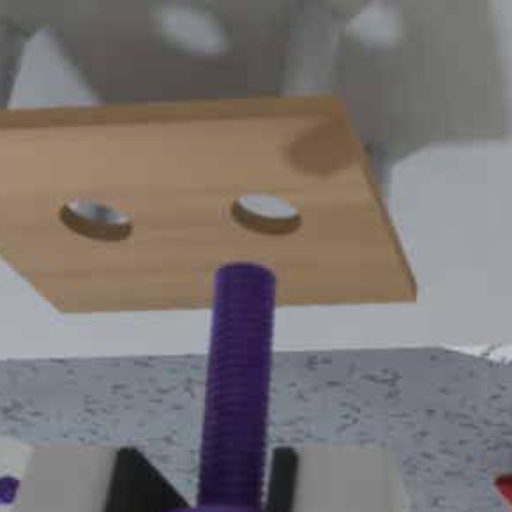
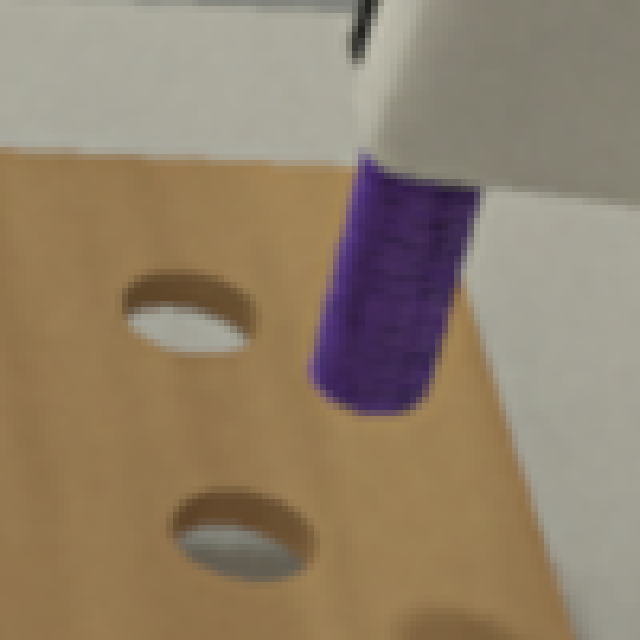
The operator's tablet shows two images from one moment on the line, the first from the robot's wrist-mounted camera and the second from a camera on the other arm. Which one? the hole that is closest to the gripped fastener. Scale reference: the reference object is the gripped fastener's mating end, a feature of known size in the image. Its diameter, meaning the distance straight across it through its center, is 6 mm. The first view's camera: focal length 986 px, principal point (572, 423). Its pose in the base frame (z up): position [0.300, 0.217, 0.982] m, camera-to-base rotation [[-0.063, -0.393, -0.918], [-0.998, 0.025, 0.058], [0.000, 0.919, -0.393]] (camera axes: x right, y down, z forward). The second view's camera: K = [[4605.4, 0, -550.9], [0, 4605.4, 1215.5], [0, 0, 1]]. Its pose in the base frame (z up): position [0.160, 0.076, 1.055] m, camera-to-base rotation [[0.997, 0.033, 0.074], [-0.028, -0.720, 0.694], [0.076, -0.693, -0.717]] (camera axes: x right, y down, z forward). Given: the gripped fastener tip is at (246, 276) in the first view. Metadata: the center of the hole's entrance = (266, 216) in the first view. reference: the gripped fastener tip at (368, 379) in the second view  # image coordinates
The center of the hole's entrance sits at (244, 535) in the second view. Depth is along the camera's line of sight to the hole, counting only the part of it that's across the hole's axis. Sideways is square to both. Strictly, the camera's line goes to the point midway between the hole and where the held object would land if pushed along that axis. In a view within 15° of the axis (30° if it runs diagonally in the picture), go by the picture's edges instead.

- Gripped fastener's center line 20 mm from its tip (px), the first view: (232, 466)
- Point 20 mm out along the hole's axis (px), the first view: (241, 385)
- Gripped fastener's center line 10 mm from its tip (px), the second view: (413, 207)
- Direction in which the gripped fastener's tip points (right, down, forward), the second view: [-0.05, 0.65, 0.76]
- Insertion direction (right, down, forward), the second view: [-0.08, 0.69, 0.72]
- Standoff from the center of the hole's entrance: 9.9 mm
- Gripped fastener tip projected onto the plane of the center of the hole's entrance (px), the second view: (324, 545)
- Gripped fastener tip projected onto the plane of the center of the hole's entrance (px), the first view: (258, 193)
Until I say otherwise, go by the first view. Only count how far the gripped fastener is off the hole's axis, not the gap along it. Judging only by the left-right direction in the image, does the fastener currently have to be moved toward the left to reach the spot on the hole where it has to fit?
No
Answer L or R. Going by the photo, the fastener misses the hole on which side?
L
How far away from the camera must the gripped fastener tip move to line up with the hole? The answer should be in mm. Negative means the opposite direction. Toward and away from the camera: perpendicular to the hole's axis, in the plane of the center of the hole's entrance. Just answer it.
3.8
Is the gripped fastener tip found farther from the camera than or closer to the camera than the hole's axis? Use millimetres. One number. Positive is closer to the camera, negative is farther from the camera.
3.8
